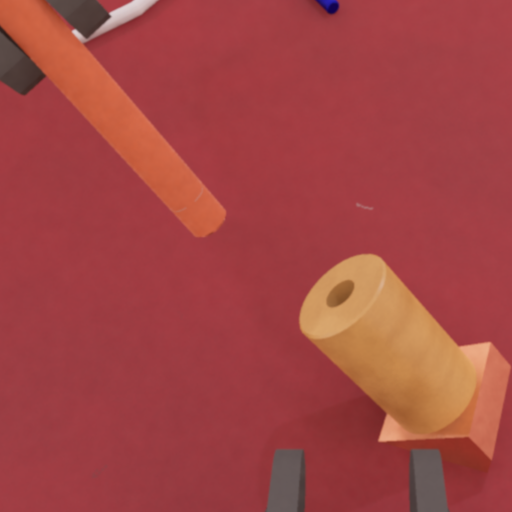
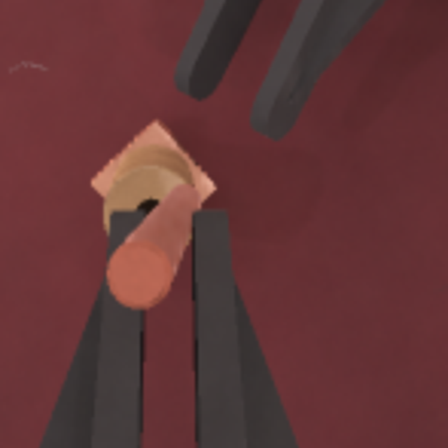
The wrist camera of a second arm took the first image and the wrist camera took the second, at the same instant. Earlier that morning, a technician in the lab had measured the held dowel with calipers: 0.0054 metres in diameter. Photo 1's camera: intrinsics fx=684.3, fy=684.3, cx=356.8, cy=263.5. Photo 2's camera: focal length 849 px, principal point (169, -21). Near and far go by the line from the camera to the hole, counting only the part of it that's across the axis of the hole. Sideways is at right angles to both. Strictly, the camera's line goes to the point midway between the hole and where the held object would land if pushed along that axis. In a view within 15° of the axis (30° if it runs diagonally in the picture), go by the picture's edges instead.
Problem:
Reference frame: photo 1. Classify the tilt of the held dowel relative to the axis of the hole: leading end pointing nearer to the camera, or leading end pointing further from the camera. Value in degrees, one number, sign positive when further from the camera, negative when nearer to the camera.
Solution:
6
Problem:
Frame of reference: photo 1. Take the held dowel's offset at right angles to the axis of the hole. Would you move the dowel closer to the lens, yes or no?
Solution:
No
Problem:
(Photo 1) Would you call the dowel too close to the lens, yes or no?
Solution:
Yes
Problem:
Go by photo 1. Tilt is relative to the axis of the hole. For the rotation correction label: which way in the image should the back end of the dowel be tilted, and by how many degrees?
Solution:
Left, 4°
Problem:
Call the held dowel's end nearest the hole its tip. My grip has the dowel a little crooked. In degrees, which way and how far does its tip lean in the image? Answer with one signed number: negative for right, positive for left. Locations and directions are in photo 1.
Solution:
4°
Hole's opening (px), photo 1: (340, 293)
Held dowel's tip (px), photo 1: (211, 225)
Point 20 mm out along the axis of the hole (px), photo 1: (260, 210)
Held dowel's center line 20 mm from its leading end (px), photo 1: (109, 109)
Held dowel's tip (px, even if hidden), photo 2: (184, 201)
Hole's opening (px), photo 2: (150, 214)
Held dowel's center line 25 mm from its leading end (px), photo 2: (173, 219)
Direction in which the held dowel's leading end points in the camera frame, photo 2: [0.08, 0.16, 0.98]
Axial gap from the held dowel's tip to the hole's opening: 26 mm
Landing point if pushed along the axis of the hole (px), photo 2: (182, 173)
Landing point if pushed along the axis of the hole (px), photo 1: (328, 338)
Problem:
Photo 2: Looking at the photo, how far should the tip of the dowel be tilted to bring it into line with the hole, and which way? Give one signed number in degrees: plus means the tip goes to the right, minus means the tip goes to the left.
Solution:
-4°
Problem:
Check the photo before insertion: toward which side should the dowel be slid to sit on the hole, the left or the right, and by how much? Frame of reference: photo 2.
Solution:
The left, 6 mm
